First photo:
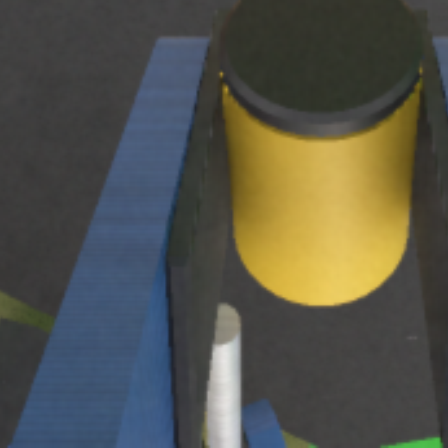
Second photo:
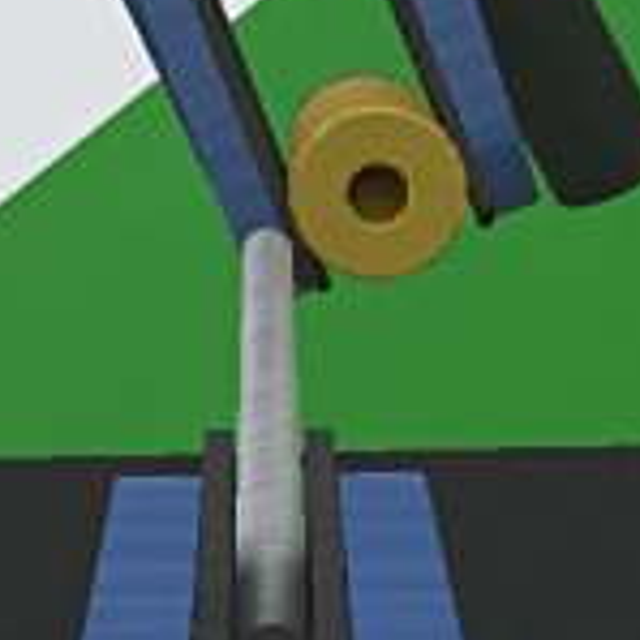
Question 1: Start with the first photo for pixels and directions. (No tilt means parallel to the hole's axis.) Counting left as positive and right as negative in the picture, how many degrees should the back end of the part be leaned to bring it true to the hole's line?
-2°
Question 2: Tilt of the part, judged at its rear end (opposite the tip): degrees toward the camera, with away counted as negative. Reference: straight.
-8°
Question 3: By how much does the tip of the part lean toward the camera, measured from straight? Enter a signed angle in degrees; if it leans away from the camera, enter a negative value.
8°
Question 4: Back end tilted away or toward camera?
away
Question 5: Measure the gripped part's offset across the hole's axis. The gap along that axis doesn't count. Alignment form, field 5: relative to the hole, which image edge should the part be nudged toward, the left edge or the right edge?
Right edge
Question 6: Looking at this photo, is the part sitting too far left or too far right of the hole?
It's sitting too far left.
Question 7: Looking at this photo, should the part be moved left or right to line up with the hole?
It should be moved right.
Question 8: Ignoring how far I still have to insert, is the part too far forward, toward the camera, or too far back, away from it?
It's too far forward.
